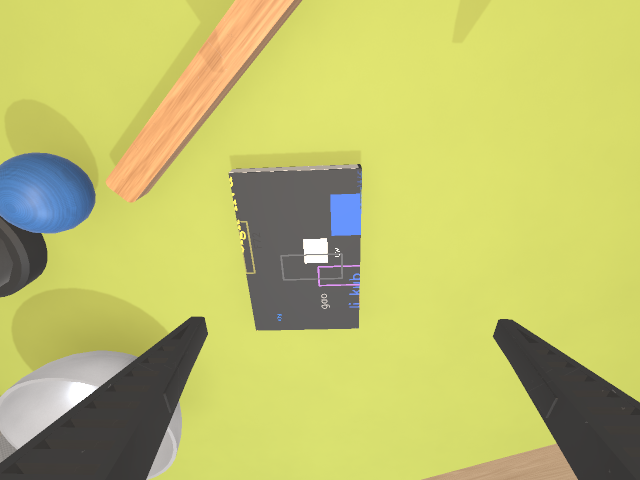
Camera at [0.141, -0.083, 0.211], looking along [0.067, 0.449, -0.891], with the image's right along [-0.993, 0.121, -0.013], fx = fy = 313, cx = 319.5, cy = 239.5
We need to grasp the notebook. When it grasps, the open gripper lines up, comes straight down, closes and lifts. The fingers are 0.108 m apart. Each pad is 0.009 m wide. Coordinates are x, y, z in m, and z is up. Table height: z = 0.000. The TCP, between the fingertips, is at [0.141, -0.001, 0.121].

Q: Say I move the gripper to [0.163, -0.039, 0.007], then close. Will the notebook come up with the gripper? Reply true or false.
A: false

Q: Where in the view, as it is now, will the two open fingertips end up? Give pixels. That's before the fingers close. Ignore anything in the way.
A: [216, 161] and [383, 161]

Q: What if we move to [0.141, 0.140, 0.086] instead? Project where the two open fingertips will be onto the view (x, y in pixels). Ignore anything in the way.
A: [282, 447] and [443, 450]

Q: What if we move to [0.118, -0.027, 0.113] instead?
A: [257, 247] and [562, 249]

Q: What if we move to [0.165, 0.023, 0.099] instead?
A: [187, 335] and [414, 337]

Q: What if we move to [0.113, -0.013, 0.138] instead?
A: [266, 324] and [625, 327]
